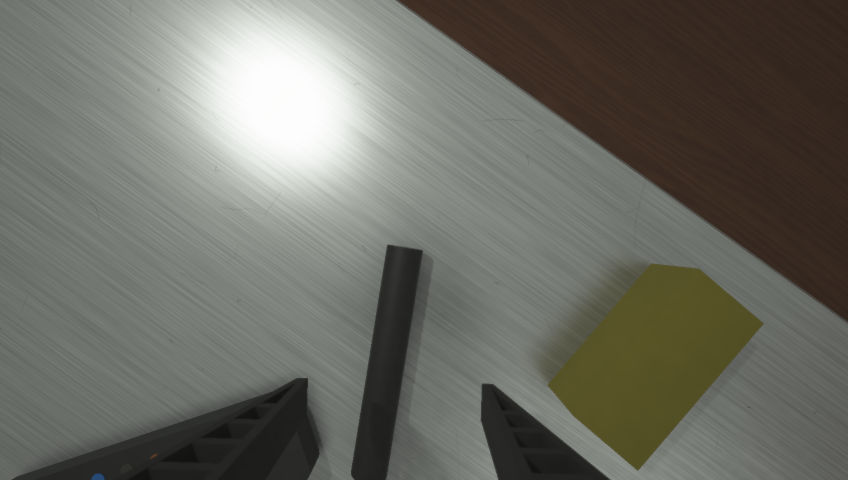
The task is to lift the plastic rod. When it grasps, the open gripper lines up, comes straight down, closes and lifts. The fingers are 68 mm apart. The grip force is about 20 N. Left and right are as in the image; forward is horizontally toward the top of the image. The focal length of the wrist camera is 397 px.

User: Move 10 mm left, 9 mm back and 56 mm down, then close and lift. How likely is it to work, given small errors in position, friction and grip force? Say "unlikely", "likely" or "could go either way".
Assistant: could go either way

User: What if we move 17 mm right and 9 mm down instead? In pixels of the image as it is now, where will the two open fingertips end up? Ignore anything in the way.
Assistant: (355, 387) and (519, 392)

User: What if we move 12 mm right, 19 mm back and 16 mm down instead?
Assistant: (346, 425) and (503, 430)

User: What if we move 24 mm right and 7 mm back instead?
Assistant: (368, 413) and (542, 419)

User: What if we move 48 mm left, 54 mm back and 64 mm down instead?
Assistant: (255, 447) and (378, 451)
